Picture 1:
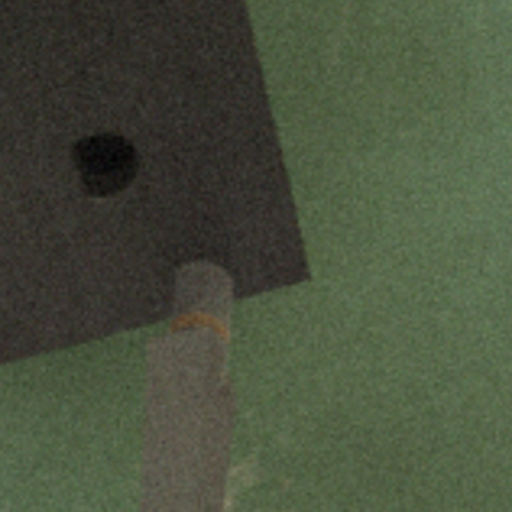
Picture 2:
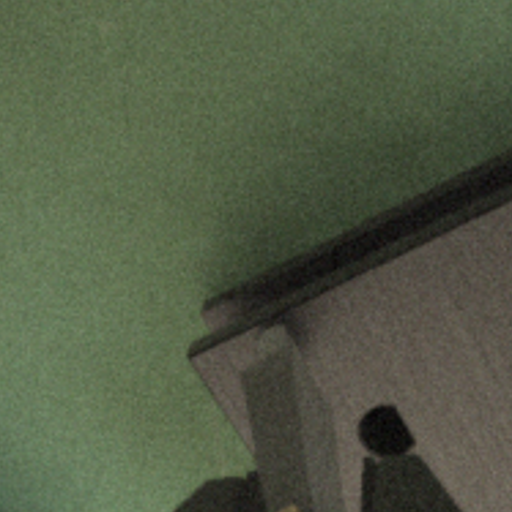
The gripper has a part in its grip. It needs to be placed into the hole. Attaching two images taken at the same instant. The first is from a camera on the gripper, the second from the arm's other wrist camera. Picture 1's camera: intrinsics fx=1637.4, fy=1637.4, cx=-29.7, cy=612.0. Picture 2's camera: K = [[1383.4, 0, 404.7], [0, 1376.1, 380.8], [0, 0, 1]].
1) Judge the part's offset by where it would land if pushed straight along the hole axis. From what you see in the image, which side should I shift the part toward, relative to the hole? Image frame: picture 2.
The right

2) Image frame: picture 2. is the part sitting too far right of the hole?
no

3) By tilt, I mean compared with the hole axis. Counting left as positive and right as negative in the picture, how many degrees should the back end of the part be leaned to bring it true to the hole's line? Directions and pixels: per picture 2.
7°

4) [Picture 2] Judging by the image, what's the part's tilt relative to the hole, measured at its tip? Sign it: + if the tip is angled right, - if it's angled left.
-7°

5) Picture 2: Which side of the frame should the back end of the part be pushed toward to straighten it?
Left

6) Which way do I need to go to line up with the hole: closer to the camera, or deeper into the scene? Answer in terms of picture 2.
Deeper into the scene.

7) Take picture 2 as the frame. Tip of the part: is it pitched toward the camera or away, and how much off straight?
Away, 5°

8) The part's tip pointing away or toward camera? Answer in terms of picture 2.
away

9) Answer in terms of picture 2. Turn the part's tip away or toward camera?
toward
